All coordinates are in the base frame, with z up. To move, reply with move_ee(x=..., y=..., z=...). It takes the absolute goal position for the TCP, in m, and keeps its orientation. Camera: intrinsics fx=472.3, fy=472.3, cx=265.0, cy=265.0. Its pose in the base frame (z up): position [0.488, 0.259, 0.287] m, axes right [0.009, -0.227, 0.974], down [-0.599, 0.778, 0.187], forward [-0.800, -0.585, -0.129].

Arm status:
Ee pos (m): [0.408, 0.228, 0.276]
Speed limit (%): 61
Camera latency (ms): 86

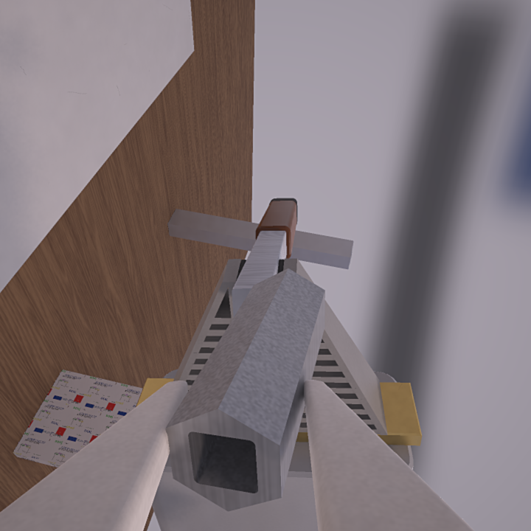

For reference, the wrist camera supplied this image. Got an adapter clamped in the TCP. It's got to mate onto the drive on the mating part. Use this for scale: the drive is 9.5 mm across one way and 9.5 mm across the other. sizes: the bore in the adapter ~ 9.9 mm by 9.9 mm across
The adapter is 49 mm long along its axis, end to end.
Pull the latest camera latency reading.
86 ms
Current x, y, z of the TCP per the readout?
[0.408, 0.228, 0.276]
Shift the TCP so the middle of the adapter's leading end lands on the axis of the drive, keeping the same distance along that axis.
move_ee(x=0.406, y=0.230, z=0.267)
